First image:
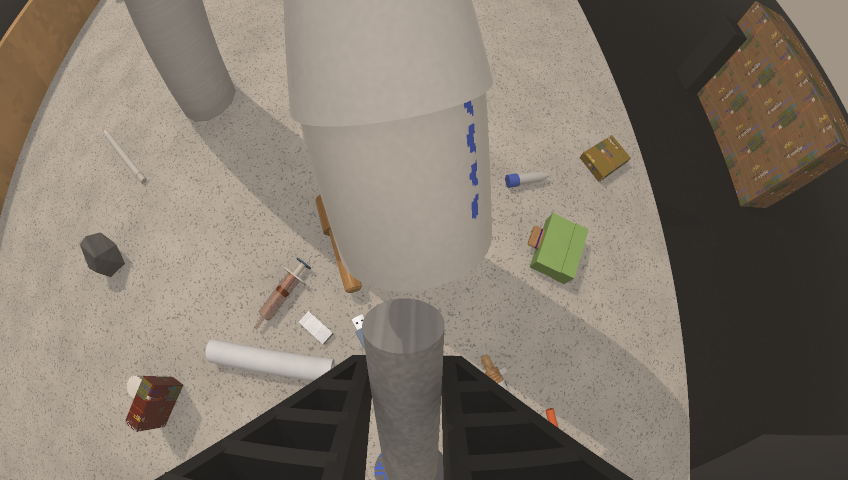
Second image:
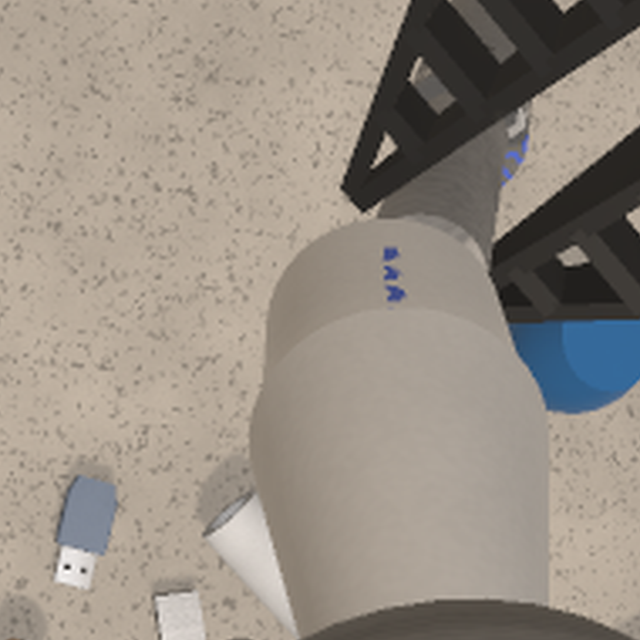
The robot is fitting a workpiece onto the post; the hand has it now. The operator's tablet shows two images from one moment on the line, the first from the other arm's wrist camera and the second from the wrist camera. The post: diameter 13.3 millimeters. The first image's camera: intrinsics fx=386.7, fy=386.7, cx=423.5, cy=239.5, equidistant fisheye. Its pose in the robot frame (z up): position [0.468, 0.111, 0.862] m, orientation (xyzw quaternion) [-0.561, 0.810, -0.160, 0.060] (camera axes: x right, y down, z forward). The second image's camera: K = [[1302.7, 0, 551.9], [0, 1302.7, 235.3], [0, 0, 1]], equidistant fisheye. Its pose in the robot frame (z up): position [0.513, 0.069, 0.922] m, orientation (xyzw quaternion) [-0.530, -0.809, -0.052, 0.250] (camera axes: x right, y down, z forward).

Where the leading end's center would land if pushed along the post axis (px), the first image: [416, 320]
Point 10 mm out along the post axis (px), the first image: [401, 272]
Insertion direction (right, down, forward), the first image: [0.00, 0.87, 0.49]
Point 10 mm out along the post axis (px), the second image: [412, 315]
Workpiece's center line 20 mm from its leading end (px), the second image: [398, 436]
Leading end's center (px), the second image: [384, 327]
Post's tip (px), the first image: [403, 323]
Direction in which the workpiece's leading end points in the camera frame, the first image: [0.12, 0.79, 0.60]
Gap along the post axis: 15.3 mm

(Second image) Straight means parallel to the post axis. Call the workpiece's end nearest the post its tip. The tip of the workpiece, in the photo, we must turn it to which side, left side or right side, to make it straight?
right

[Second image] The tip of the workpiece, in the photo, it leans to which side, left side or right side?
left
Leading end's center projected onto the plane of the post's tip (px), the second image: [403, 265]
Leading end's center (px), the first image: [415, 238]
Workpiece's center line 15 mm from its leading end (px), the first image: [398, 139]

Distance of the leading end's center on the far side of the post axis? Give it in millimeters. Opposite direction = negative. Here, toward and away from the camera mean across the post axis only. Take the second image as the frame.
-0.5
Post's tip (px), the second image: [422, 275]

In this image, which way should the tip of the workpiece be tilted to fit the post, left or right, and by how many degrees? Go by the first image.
Left, 7 degrees

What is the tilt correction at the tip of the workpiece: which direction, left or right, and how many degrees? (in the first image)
Left, 7°
